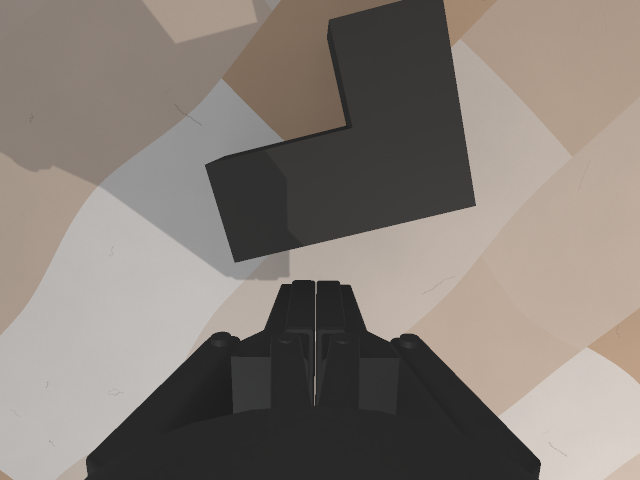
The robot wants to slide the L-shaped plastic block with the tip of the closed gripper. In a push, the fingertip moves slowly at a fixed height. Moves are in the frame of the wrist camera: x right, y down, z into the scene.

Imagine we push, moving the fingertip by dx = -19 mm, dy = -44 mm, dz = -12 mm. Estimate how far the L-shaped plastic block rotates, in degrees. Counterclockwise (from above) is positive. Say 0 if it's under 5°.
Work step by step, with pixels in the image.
The push goes from (315, 318) to (252, 180).
In the image, it goes mostly up.
The center of mass is at (352, 148).
The push's line passes left of the center of mass.
Pushing up, left of the center of mass, turns it clockwise.
Answer: -40
